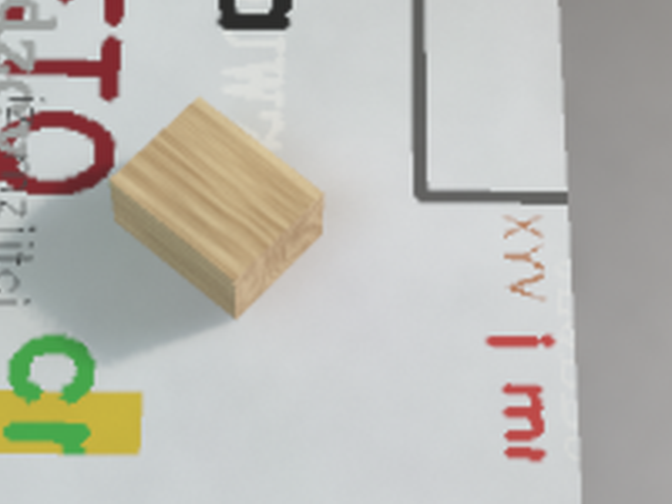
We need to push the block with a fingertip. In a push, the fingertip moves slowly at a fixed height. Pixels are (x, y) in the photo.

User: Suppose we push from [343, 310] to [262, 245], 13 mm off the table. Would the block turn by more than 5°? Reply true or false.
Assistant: false
